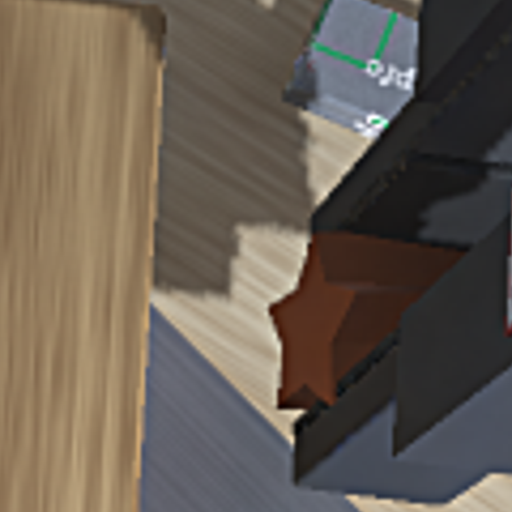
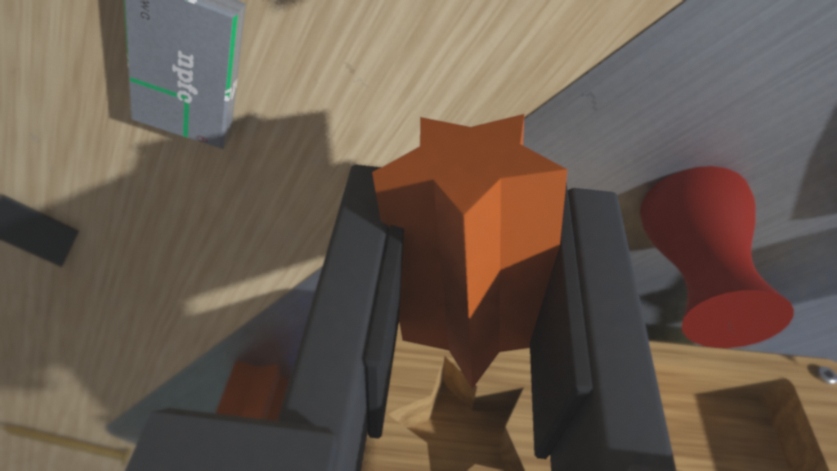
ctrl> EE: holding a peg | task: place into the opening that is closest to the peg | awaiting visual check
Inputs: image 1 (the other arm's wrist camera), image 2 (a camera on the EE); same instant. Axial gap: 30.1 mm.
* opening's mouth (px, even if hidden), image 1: (90, 298)
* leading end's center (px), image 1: (307, 329)
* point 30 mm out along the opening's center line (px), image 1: (317, 323)
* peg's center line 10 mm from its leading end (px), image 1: (378, 331)
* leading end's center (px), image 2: (475, 324)
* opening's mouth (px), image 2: (463, 422)
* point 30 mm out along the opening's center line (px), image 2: (478, 344)
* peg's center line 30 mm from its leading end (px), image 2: (469, 181)
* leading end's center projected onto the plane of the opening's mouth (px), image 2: (460, 404)
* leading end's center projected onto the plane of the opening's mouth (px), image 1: (83, 304)
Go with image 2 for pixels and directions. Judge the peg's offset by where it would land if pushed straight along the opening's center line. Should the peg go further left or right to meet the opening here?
right
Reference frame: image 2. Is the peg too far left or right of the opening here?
left
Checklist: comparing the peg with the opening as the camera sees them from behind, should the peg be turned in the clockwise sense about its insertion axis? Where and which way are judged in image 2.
Yes
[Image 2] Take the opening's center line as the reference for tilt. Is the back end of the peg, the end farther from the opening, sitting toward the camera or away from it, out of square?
Away from it
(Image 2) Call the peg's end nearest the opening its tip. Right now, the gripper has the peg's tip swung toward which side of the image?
Right
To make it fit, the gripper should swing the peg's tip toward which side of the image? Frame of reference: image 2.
Left
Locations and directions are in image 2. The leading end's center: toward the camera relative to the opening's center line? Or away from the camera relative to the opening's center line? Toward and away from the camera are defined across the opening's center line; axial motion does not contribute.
away
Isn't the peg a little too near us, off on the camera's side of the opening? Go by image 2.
No
